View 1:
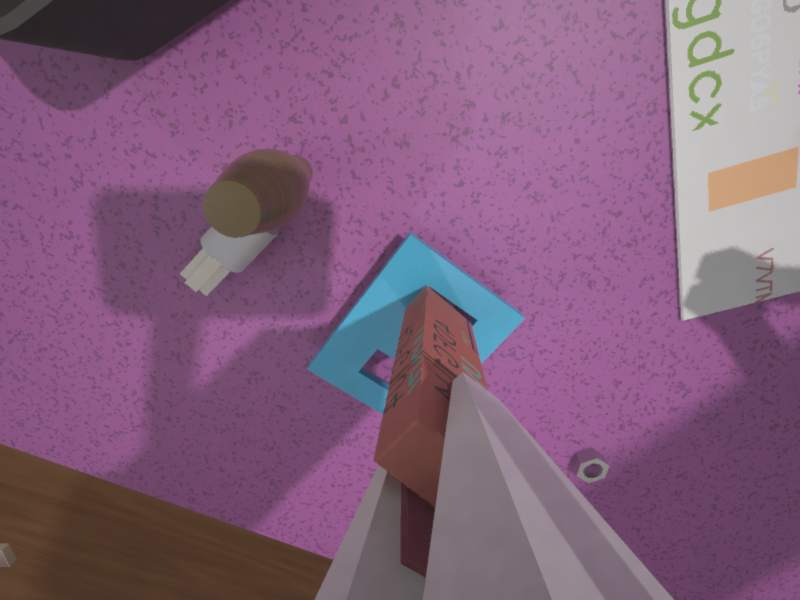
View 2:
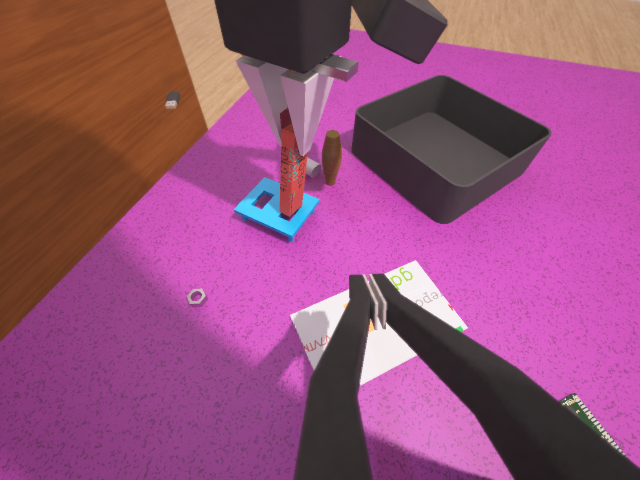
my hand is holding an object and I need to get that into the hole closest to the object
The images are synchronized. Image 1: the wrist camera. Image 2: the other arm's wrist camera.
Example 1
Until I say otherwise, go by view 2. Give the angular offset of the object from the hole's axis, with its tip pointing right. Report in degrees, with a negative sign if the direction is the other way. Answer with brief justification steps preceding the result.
Tip at (291, 208)
50 mm back along its center line: (294, 163)
If it were straight, that would be at (286, 166)
The difference has a component of 7.9 px right
At about 1.26 px/mm, that's 7.9 / 1.26 = 6.3 mm
Its tail end leans asin(6.3 / 50) = 7° that way, so its tip points left
Answer: -7
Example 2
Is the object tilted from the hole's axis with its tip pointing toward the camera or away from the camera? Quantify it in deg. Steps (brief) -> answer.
If it were straight, the object would be seen about 42° from end-on
It's seen about 47° from end-on
Its tail end leans 47 - 42 = 5° away from the camera, so its tip points toward the camera
Answer: Toward, 5 degrees
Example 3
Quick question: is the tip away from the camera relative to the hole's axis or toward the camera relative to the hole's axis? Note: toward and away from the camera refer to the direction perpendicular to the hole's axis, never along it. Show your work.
View 2: tip at (291, 208), hole at (290, 211)
View 1: tip at (438, 315), hole at (442, 316)
Let g be the gap along the axis, d the offset away from view 2's camera, and s the offset to the right in view 2
s ≈ 1.2 mm
In view 2 it looks 2.4 mm out along the axis: 0.66 g + 0.75 d = 2.4
In view 1 it looks -1.5 mm across the axis (right is positive): -0.98 d + 0.21 s = -1.5
Solving: g = 1.6 mm, d = 1.8 mm
Answer: Away
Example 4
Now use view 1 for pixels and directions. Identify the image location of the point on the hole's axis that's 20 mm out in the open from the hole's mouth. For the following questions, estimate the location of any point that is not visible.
(448, 345)
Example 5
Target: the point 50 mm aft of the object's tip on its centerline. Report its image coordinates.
(440, 385)
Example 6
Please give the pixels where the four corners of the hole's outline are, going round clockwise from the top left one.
(429, 286), (477, 320), (455, 345), (407, 313)
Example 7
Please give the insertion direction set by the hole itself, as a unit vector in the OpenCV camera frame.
[0.01, -0.41, 0.91]
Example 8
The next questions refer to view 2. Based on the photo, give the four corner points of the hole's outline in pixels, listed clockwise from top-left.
(290, 201), (301, 206), (289, 221), (277, 216)
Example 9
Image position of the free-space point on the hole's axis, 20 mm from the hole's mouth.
(288, 196)
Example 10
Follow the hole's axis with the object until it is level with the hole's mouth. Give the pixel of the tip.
(291, 209)
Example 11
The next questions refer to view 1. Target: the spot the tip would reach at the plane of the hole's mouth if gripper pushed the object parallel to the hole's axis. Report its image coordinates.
(437, 313)
